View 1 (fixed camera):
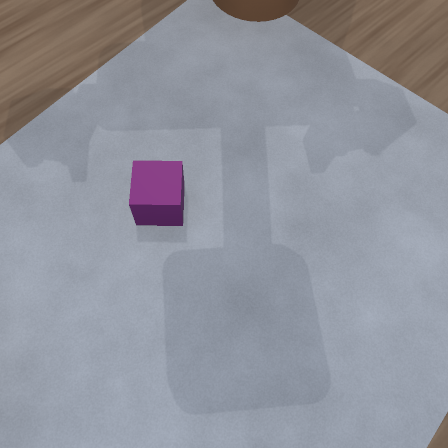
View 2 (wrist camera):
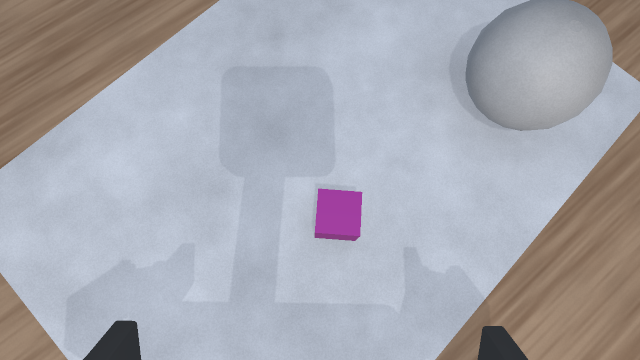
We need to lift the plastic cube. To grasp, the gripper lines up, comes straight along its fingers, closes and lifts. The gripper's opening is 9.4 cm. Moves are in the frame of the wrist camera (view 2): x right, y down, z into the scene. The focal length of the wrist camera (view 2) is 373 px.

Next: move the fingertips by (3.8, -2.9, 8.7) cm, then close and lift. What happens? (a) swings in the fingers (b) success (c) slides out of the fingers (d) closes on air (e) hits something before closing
b
